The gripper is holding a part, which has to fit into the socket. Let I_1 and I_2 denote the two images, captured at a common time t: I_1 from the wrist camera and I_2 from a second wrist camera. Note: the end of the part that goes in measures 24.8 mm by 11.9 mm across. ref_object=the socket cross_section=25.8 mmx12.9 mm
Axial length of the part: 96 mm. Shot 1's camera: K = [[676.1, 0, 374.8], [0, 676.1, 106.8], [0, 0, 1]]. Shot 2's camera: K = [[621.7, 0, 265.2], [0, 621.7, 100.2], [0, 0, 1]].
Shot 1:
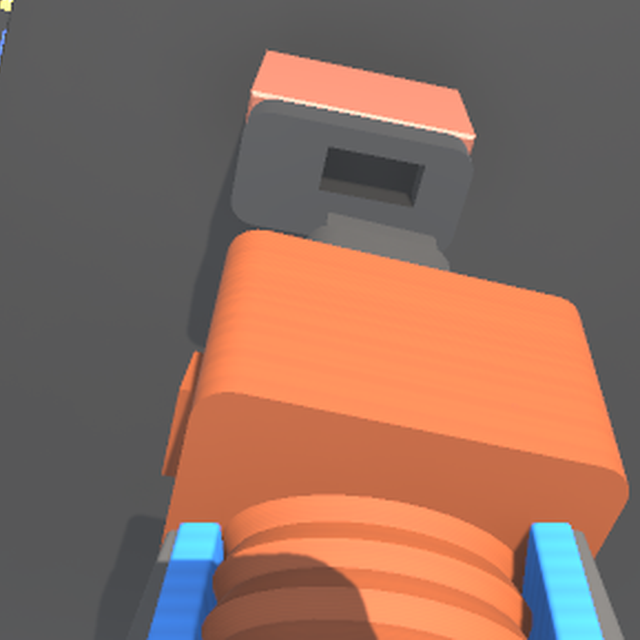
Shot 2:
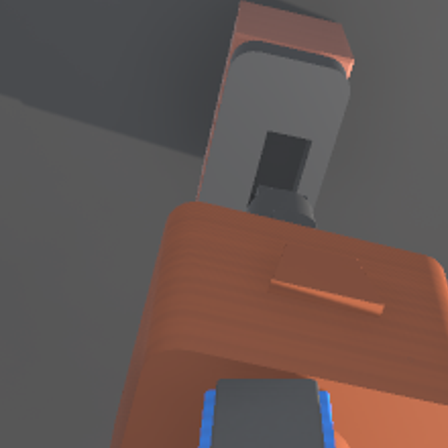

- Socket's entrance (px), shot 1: (371, 177)
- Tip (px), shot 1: (375, 245)
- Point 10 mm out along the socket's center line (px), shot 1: (372, 197)
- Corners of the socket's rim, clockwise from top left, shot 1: (328, 146), (425, 165), (413, 207), (318, 189)
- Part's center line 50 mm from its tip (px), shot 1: (375, 423)
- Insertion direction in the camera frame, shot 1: [-0.03, -0.38, 0.93]
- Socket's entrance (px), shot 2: (278, 174)
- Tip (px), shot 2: (268, 230)
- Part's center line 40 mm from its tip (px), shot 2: (270, 351)
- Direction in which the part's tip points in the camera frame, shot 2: [0.00, -0.37, 0.93]
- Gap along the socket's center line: 26.8 mm
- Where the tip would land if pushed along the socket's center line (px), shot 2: (269, 175)
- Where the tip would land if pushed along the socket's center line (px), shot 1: (372, 187)

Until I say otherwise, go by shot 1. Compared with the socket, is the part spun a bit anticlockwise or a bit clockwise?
clockwise

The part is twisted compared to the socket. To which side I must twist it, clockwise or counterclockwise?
Counterclockwise

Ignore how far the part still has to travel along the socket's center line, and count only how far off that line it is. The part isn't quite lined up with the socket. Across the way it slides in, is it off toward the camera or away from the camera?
away

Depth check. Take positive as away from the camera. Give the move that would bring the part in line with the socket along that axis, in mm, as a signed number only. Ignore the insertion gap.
-2.8

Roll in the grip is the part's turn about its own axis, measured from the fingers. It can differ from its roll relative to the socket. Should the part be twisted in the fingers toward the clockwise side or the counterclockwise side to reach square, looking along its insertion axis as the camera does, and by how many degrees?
the counterclockwise side, 15.1 degrees

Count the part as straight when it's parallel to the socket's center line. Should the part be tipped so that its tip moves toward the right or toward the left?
Its tip should move toward the left.

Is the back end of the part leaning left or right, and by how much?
Left, 1.6°

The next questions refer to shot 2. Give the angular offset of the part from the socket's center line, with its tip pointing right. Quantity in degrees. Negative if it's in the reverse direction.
-0.4
